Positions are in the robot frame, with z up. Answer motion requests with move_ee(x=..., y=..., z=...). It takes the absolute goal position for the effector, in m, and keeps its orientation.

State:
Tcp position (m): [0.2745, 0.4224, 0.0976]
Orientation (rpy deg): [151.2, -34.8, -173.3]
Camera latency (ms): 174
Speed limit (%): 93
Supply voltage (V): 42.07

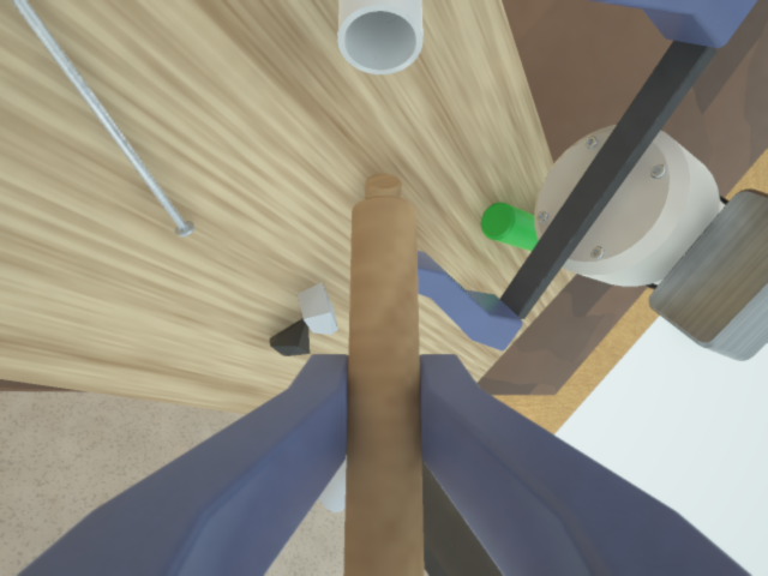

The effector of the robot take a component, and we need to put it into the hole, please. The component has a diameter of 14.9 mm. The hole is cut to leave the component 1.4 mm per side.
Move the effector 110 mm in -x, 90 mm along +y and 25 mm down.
move_ee(x=0.1645, y=0.5124, z=0.0726)
